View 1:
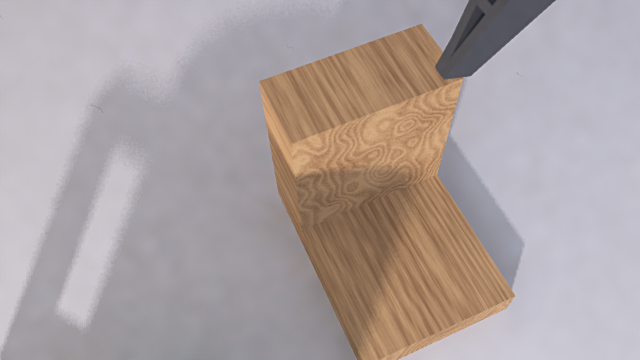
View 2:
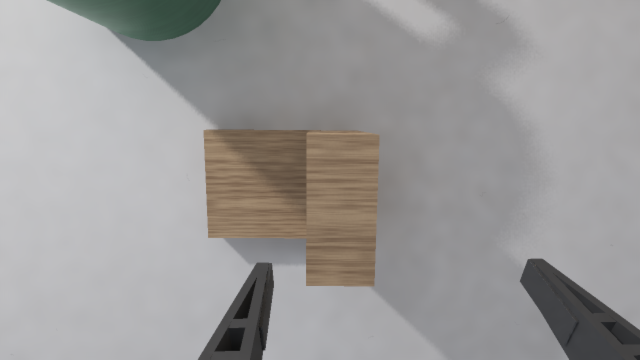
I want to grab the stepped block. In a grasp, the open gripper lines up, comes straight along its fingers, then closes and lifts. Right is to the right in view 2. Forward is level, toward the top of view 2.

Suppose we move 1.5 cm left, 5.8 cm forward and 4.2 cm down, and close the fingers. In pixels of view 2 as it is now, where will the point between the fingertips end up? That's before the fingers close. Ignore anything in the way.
(340, 85)

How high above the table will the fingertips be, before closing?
4.8 cm

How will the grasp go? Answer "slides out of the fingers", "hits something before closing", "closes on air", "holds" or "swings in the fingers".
closes on air
